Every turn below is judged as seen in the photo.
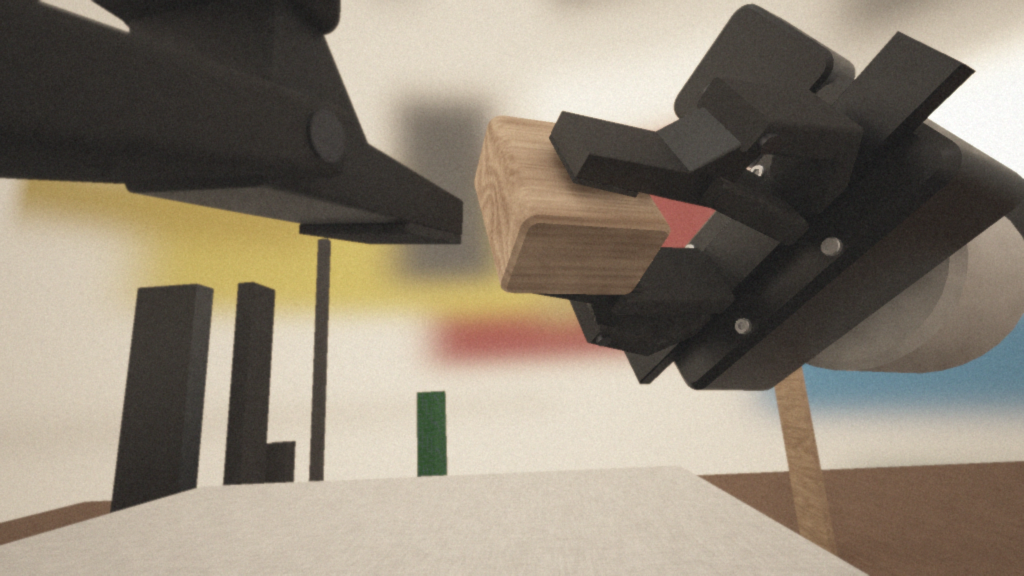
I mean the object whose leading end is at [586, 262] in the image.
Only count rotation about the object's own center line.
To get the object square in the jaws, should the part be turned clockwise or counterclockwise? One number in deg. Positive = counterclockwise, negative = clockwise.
-9
